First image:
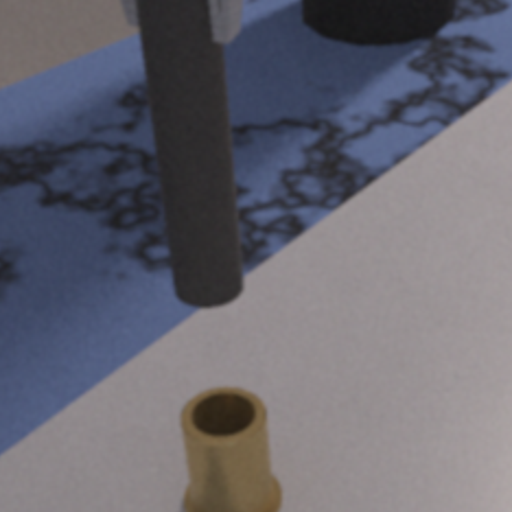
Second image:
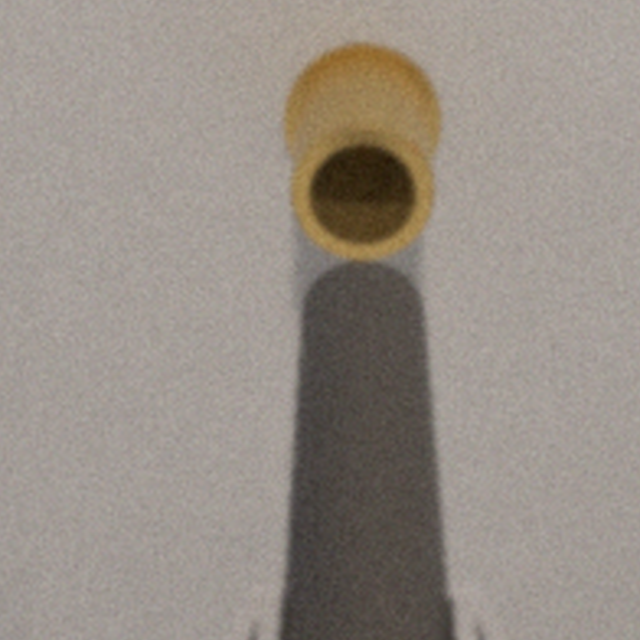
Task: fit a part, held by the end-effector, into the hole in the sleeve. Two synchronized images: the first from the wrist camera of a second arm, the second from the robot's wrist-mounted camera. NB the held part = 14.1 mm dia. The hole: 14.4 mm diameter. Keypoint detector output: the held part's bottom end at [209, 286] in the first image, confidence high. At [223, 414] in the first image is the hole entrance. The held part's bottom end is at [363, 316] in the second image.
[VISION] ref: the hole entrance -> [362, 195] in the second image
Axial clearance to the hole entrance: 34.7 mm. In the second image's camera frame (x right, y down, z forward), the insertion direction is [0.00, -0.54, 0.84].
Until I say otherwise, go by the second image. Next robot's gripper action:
It's lined up and straight, so slide it straight in.
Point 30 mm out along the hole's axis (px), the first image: [211, 305]
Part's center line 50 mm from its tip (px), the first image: [183, 52]
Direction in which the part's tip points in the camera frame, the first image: [0.03, 0.71, 0.70]
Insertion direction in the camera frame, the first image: [0.03, 0.71, 0.70]
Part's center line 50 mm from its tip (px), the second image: [366, 585]
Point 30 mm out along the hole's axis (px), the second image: [363, 298]
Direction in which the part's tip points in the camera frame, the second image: [-0.01, -0.54, 0.84]
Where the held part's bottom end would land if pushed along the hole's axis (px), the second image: [362, 194]
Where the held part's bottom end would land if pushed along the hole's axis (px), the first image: [223, 413]
